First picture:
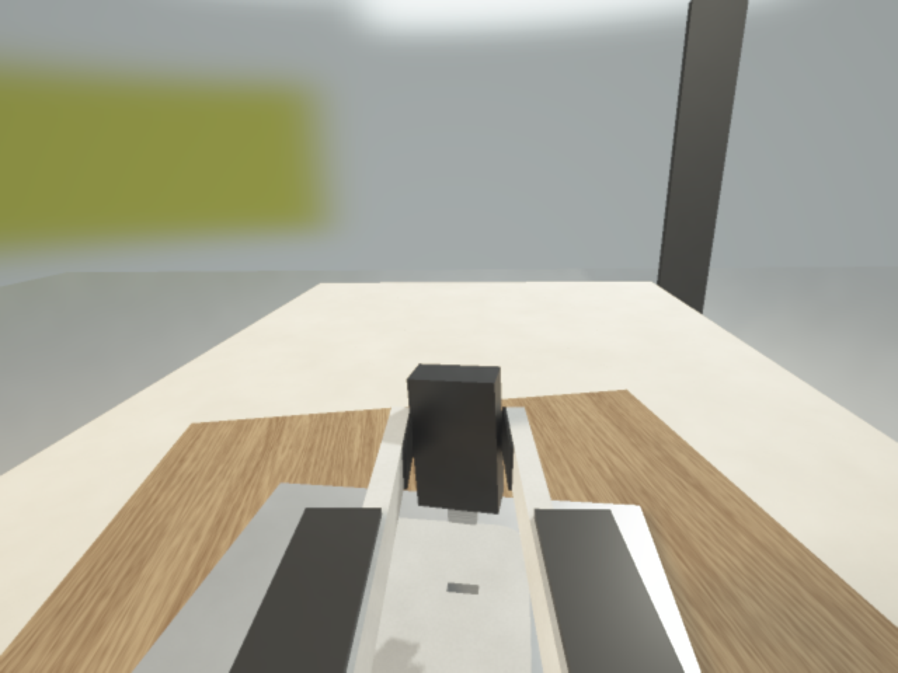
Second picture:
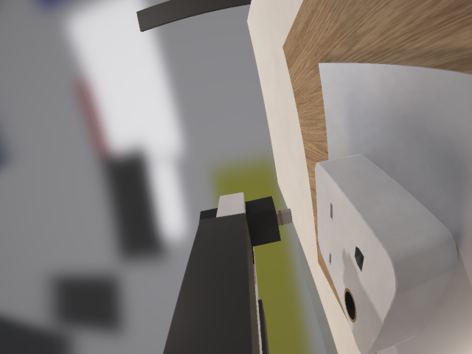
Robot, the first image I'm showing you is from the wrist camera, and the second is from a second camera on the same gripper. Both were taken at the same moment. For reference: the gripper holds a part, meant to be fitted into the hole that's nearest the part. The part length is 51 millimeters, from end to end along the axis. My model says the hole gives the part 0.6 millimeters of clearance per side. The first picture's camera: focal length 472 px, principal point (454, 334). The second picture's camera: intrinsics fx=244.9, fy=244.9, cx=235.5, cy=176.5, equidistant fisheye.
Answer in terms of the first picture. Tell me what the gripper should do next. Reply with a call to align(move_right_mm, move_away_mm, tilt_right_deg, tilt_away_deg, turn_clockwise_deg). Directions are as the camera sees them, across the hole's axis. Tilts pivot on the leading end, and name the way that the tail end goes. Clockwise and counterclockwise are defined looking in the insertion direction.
align(-0.5, -4.1, 2, 0, -6)
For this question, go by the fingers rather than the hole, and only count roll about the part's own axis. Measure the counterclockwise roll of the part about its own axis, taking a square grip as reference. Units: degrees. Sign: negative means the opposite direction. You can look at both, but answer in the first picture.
-13
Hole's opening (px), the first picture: (462, 588)
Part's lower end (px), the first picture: (463, 521)
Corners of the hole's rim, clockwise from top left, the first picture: (447, 582), (479, 585), (478, 594), (446, 591)
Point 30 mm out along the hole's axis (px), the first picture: (461, 511)
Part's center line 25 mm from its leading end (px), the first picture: (459, 452)
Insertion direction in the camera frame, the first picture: [0.02, 0.95, 0.31]
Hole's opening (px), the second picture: (331, 211)
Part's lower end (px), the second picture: (291, 215)
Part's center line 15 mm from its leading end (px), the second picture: (266, 221)
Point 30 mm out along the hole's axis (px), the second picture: (281, 221)
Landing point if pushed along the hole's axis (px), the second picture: (329, 207)
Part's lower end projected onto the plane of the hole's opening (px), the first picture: (464, 578)
